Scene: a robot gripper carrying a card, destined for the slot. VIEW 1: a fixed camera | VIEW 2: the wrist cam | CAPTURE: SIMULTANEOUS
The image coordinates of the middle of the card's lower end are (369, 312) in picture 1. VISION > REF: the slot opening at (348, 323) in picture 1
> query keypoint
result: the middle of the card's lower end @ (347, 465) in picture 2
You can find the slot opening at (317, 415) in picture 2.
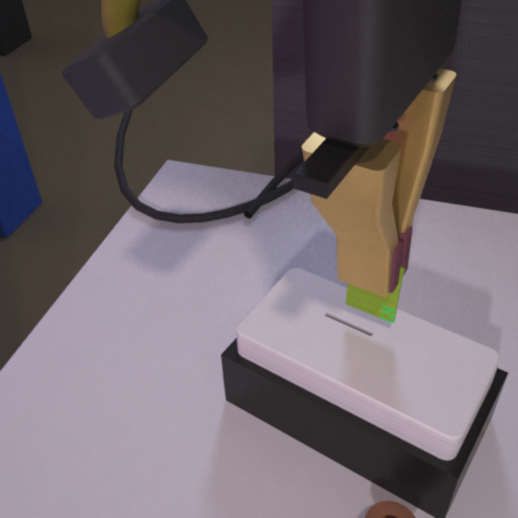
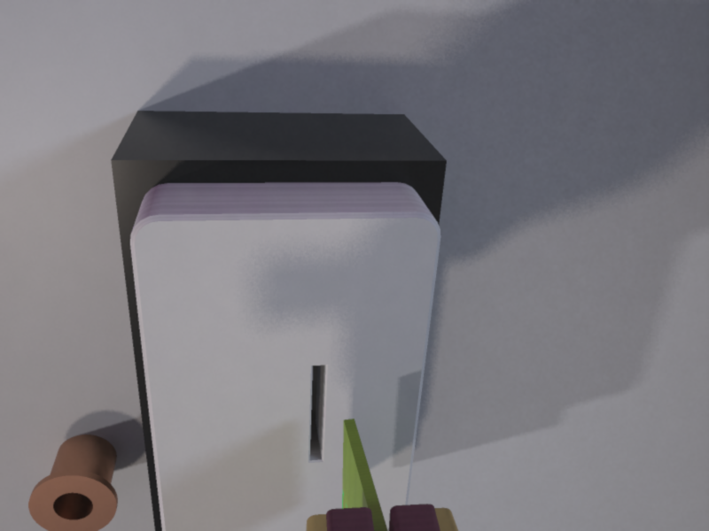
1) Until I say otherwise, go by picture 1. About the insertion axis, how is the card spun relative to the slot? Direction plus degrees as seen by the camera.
CCW 2°

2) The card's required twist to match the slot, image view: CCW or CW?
CW
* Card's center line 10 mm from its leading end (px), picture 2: (357, 503)

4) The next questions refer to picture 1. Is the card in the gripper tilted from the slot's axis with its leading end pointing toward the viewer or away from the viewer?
Toward

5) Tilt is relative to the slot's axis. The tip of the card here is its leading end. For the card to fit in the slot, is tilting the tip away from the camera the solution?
Yes
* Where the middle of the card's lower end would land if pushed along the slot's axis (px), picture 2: (342, 442)
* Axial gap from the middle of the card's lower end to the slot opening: 6.7 mm
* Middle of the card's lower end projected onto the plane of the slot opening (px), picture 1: (368, 322)

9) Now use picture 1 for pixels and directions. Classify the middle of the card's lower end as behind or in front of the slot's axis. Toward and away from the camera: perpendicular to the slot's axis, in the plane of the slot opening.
Behind

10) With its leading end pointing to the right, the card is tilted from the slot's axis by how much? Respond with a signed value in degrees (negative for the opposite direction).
-1

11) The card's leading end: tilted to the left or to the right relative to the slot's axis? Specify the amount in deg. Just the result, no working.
Left, 1°
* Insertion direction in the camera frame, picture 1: [0.03, 0.75, 0.66]
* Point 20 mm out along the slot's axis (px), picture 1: (351, 293)
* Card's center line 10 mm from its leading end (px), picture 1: (372, 296)
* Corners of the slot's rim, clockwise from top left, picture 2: (312, 366), (326, 366), (322, 460), (309, 461)
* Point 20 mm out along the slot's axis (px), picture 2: (330, 489)

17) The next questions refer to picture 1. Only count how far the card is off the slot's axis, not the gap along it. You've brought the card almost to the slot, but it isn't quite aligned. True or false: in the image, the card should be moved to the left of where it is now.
True

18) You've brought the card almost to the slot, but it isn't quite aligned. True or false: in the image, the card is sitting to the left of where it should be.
False
